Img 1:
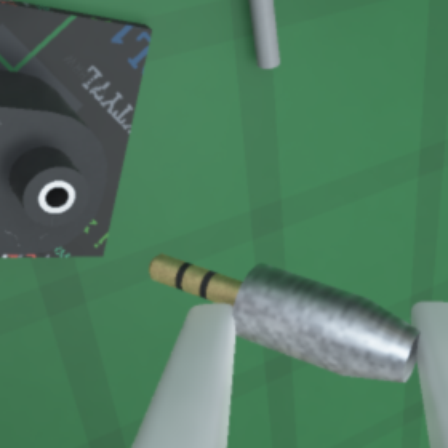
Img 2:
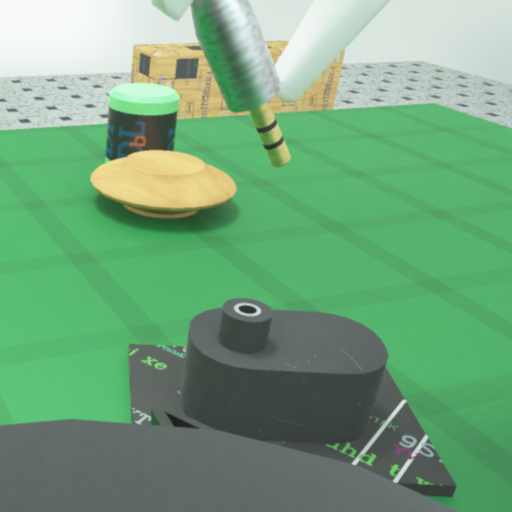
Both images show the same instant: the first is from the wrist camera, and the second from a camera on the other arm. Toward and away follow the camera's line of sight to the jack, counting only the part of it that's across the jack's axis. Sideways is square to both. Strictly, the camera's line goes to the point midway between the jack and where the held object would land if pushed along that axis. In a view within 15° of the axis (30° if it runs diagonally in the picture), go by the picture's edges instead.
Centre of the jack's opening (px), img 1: (57, 197)
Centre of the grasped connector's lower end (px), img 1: (154, 265)
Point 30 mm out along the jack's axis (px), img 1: (128, 300)
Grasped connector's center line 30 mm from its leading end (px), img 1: (373, 343)
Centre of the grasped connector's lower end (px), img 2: (281, 162)
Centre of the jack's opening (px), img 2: (247, 309)
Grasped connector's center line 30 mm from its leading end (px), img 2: (217, 7)
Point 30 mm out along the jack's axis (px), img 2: (272, 170)
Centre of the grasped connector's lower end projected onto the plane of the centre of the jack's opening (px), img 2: (251, 327)
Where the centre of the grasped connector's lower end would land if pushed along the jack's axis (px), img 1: (67, 153)
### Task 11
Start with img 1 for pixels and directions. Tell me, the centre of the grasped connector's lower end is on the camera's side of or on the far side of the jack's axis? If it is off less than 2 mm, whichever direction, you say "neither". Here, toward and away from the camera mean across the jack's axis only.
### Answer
Camera's side
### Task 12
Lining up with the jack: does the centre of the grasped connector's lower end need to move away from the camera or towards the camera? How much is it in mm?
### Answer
Away, 5 mm
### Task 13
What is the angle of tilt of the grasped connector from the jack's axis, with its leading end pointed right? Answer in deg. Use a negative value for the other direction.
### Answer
-29
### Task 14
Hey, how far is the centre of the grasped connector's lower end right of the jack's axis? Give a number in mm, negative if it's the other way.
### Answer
+5
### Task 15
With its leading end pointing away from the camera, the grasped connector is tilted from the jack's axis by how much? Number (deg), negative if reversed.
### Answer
-15
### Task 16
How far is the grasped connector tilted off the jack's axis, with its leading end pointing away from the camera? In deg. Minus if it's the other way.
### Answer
-15
